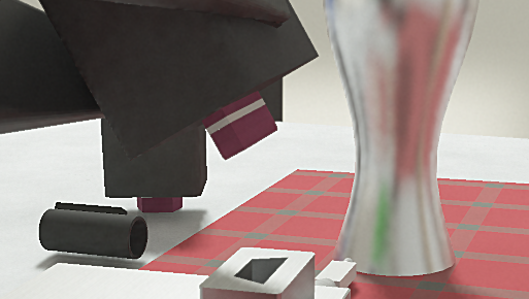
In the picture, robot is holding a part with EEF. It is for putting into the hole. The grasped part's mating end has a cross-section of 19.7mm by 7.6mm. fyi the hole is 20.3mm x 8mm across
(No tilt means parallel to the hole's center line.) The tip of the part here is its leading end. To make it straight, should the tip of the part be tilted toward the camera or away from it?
The tip should be tilted 10° away from the camera.
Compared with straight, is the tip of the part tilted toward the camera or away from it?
The tip is tilted 10° toward the camera.
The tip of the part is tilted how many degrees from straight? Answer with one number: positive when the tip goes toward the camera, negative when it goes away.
+10°
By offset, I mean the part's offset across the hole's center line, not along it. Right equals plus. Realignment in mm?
1.9 mm
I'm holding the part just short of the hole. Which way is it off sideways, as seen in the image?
Left.
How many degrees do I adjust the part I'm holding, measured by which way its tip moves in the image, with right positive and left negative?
-28°
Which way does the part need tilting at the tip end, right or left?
Left
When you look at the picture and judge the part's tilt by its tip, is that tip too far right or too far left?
The tip is too far right.
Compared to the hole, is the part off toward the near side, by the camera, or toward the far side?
Toward the far side, 6.2 mm.
